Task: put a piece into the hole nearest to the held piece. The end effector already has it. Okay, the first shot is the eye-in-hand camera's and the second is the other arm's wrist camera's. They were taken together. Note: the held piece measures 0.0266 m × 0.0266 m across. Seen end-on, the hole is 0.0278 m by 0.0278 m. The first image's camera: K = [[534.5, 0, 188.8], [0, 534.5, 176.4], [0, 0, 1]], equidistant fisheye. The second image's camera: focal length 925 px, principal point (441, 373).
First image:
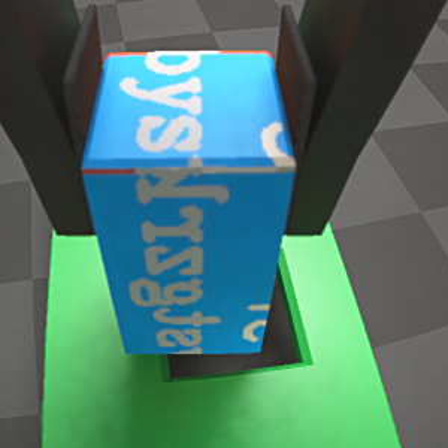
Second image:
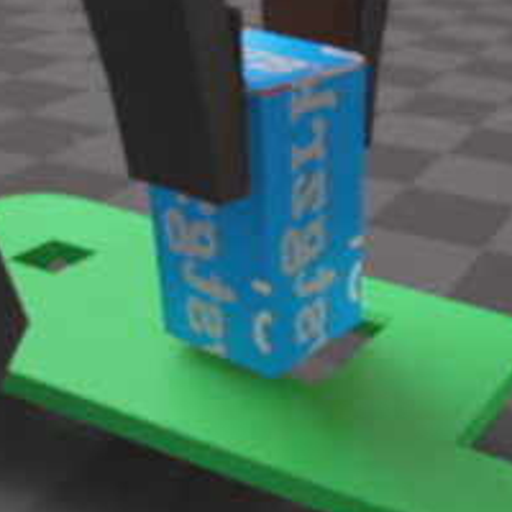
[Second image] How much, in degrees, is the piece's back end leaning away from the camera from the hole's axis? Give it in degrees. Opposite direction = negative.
-0.7
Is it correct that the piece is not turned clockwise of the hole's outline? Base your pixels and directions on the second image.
No
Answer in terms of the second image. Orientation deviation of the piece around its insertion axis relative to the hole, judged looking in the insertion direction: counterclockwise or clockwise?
clockwise
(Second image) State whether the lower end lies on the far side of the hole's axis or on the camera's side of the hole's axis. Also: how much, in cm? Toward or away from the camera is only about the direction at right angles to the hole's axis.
camera's side, 0.5 cm
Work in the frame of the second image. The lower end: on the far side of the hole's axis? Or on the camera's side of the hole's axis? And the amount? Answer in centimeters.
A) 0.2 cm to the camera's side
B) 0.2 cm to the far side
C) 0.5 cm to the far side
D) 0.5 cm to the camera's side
D
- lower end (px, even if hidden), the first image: (192, 299)
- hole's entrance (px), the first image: (228, 310)
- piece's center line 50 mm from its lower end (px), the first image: (188, 111)
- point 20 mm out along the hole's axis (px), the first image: (234, 255)
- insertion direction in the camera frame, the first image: [0.00, 0.71, 0.70]
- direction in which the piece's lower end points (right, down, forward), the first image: [0.02, 0.71, 0.71]
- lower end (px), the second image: (264, 330)
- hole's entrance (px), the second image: (294, 329)
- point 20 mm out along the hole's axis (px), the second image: (292, 237)
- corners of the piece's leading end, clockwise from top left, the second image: (171, 336), (258, 288), (354, 324), (272, 378)
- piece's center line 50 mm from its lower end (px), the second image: (252, 68)
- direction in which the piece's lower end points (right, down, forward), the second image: [-0.06, 0.84, 0.53]
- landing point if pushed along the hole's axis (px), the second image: (265, 342)
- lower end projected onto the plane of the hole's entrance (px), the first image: (192, 306)
